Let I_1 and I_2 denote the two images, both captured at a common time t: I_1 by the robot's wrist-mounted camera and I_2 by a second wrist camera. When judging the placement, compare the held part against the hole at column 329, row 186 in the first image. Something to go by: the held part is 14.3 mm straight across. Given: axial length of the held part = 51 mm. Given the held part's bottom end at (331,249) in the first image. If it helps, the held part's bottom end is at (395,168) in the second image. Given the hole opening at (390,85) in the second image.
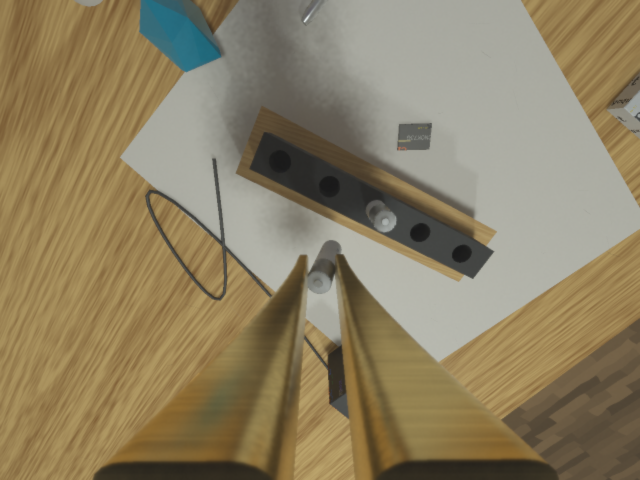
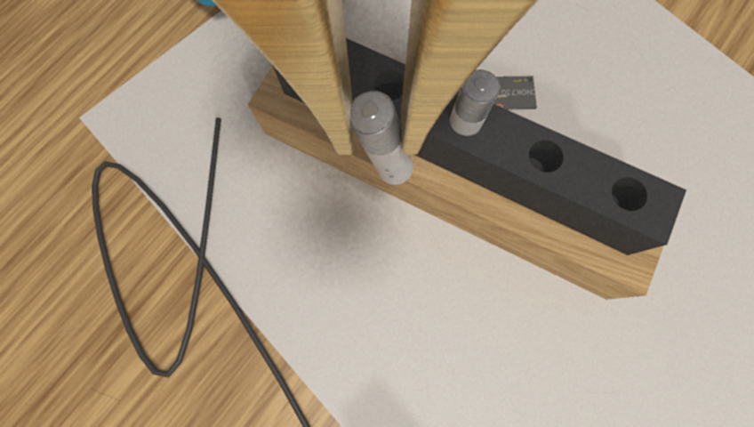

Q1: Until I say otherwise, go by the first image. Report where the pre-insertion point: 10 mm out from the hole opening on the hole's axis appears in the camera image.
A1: (329,189)
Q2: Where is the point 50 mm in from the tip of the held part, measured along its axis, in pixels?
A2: (318,282)
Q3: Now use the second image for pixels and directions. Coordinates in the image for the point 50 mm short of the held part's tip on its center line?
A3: (370,112)
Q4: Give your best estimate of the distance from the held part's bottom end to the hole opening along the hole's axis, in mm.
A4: 9 mm
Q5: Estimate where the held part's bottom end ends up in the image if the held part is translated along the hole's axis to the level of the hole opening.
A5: (394,175)
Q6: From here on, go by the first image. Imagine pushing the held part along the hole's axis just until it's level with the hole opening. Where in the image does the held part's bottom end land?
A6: (331,244)
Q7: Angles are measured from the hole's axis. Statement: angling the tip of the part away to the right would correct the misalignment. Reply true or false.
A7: false
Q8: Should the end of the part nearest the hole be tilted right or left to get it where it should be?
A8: left
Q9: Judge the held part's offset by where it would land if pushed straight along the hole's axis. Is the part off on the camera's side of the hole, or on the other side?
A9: the other side
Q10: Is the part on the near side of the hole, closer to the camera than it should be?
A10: No
